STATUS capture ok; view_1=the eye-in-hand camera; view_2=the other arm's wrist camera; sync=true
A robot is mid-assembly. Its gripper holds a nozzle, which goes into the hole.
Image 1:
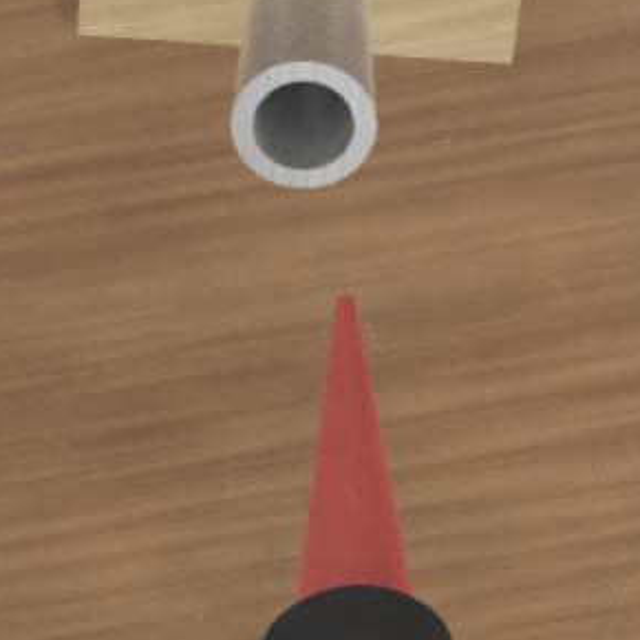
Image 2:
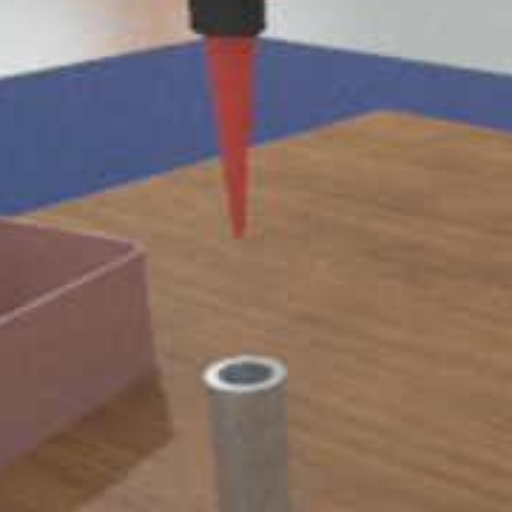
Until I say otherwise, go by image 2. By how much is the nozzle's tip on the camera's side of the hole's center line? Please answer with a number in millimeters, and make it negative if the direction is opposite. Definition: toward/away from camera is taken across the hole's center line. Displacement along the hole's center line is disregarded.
-7.2

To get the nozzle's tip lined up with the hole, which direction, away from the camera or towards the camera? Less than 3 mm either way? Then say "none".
towards

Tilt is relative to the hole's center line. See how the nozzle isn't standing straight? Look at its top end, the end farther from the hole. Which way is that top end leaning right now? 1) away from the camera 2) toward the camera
1

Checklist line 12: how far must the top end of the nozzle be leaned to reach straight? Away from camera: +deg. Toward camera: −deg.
-2°
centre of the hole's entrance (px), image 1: (303, 126)
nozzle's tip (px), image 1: (345, 302)
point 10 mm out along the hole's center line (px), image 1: (302, 164)
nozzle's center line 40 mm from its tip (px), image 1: (354, 584)
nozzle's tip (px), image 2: (238, 236)
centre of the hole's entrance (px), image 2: (245, 373)
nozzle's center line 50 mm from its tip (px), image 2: (227, 15)
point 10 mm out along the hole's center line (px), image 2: (242, 337)
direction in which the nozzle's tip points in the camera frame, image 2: [-0.02, 0.86, 0.51]
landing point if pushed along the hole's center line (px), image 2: (247, 361)
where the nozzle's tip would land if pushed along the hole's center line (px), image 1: (343, 154)

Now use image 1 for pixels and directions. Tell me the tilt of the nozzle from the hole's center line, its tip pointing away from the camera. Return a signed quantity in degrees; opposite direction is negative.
-2

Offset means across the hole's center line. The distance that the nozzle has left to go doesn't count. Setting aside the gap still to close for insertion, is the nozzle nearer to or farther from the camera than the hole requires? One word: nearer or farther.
farther

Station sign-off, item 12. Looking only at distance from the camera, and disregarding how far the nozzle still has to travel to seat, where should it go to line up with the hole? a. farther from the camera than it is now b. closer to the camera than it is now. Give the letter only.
b
